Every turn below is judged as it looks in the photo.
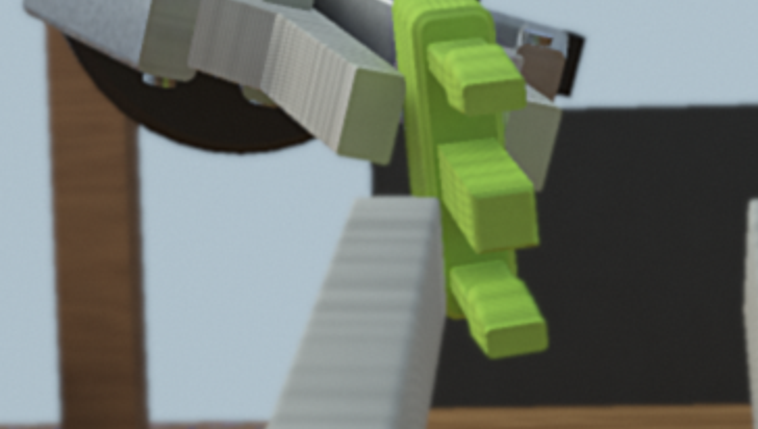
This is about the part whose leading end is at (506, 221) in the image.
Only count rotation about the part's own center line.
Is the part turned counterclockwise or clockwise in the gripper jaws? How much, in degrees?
Counterclockwise, 20 degrees

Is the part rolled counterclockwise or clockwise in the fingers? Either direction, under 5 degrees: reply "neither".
Counterclockwise
